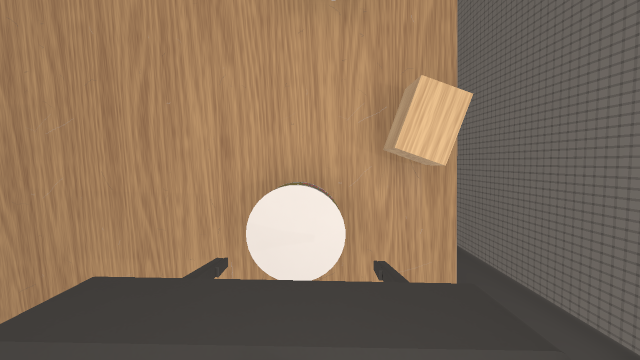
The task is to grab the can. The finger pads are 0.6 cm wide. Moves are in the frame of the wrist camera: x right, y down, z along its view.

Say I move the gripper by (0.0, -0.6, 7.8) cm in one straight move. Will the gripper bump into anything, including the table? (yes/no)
yes

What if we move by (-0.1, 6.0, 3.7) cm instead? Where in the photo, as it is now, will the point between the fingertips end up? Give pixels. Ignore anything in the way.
(303, 323)

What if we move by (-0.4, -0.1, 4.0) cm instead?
(300, 245)
